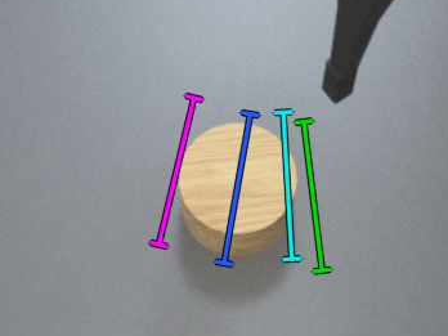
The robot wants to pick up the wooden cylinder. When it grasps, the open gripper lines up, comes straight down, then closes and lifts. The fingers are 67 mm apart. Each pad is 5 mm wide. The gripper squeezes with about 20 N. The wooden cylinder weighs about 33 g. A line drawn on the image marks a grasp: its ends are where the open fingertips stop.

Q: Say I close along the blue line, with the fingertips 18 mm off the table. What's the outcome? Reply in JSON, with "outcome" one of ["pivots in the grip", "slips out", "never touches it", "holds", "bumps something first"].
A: {"outcome": "holds"}
